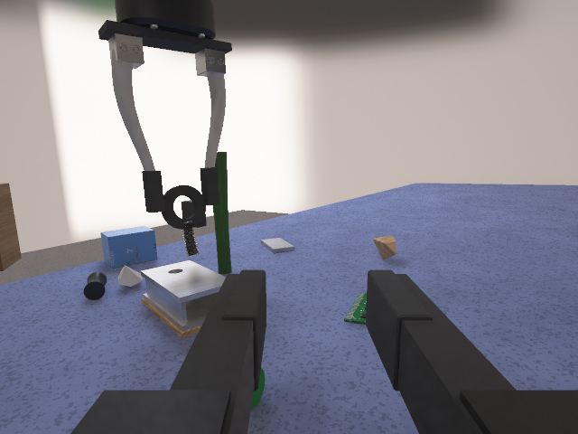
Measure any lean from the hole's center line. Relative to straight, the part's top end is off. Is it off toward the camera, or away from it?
away
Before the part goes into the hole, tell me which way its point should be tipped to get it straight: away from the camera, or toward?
Away
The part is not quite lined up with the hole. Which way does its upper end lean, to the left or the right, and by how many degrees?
To the left, 5.3°
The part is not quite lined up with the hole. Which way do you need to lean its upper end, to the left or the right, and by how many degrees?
To the right, 5.3°
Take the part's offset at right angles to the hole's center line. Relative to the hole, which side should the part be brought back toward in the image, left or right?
Left
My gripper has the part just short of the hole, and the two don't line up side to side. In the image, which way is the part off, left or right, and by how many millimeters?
Right, 14.0 mm
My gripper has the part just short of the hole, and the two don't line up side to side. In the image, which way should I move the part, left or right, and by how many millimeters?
Left, 14.0 mm
